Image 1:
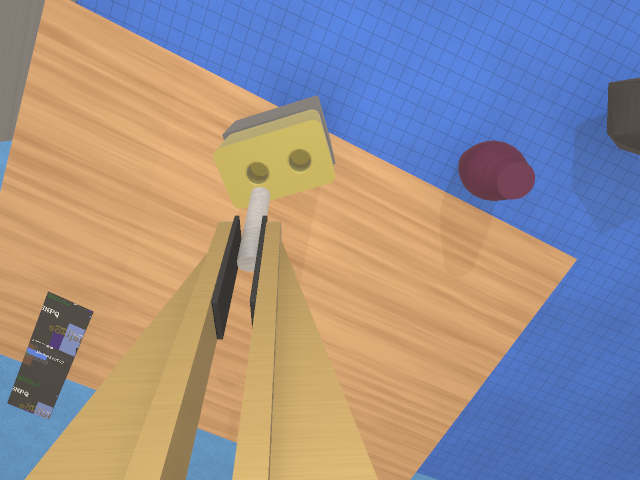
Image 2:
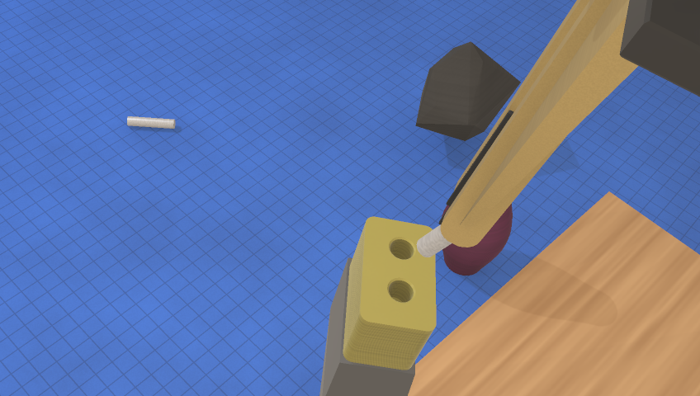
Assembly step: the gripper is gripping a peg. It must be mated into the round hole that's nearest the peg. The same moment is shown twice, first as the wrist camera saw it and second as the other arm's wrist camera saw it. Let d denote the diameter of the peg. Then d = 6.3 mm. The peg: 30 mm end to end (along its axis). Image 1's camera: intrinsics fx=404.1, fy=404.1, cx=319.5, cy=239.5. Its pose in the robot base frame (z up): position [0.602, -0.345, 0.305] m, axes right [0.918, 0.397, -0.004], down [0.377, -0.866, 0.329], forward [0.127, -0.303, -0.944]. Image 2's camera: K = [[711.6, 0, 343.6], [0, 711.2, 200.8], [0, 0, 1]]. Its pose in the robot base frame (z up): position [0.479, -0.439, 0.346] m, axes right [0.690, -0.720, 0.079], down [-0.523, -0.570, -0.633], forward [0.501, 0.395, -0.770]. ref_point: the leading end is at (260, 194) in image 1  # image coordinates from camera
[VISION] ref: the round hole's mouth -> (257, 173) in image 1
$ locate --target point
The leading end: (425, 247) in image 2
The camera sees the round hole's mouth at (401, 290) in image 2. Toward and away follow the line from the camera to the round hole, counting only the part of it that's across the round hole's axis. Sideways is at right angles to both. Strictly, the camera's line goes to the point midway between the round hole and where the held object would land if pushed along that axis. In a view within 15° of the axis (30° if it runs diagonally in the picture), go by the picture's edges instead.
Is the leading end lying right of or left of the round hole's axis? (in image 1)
Right
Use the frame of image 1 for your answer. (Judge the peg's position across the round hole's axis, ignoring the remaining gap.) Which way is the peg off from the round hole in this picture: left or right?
right
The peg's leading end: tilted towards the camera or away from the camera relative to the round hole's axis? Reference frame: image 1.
Towards
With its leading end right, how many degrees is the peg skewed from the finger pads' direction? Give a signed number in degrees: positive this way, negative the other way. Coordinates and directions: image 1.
3
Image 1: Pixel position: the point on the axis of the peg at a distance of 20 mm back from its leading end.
(252, 237)
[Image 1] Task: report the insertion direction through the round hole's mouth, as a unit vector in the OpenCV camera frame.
[-0.03, -0.43, 0.90]
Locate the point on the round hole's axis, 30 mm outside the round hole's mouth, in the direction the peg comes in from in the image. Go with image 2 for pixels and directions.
(428, 235)
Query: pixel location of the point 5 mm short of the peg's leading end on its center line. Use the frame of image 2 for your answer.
(435, 241)
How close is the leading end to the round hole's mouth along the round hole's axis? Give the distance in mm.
20.4 mm
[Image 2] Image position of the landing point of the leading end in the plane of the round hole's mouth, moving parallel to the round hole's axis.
(407, 283)
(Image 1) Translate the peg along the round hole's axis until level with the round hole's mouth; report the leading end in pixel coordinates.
(266, 176)
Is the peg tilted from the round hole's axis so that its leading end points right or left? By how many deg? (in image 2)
20° left
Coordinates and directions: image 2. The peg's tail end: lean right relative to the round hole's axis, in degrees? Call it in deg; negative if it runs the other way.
20
